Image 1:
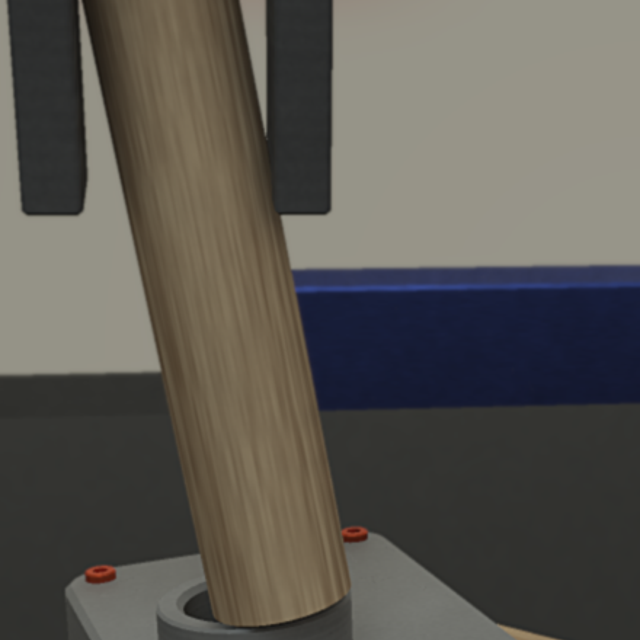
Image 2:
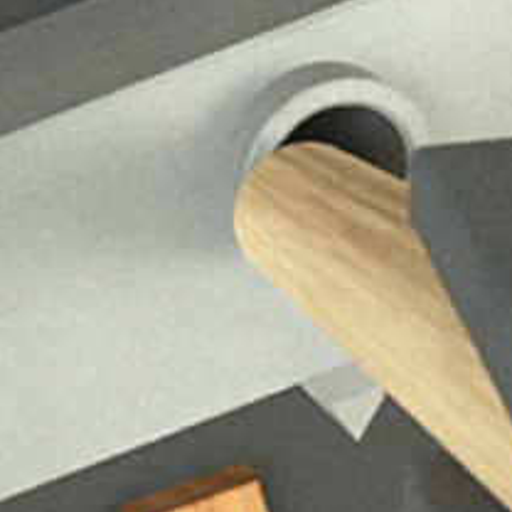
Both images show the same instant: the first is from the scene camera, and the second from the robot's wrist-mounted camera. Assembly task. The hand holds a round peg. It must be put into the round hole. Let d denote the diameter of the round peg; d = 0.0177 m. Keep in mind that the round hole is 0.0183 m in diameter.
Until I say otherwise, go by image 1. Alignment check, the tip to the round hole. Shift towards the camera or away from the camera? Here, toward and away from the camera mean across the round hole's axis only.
Away

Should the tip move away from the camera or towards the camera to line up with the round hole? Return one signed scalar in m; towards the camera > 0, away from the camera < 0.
-0.0055

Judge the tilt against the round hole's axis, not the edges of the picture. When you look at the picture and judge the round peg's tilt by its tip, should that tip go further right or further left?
The tip should go further left.

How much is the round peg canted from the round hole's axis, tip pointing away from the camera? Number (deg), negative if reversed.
0
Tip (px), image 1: (282, 597)
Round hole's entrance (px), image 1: (255, 595)
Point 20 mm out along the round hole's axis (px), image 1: (247, 449)
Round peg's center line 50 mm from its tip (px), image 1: (205, 216)
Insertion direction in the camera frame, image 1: [0.00, 0.98, 0.19]
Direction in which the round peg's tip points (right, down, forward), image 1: [0.13, 0.97, 0.23]
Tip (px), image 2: (302, 212)
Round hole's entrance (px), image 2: (341, 177)
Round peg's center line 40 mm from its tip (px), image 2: (444, 312)
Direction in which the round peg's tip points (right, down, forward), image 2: [-0.15, -0.30, 0.94]
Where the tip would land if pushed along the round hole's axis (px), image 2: (299, 208)
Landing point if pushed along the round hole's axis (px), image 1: (283, 607)

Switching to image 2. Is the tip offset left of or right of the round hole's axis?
Left

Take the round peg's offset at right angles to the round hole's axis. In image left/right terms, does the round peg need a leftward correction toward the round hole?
No
